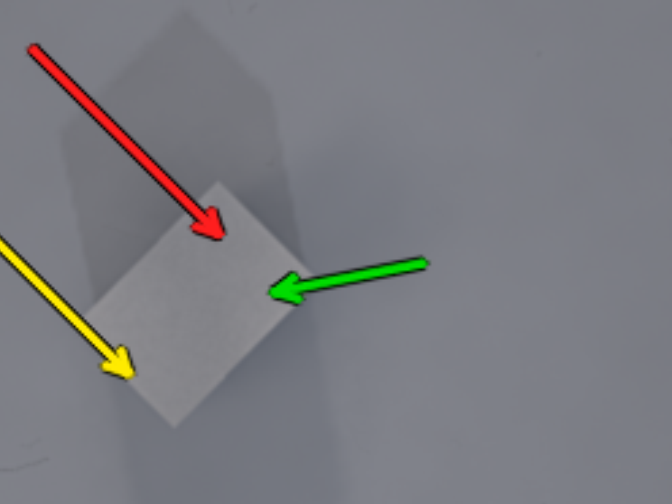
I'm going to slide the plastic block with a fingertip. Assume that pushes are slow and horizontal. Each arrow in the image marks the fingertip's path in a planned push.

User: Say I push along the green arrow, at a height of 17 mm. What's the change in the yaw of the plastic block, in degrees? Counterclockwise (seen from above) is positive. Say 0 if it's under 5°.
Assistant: 0

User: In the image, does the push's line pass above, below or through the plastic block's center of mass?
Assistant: Through it

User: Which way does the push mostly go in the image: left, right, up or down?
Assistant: left
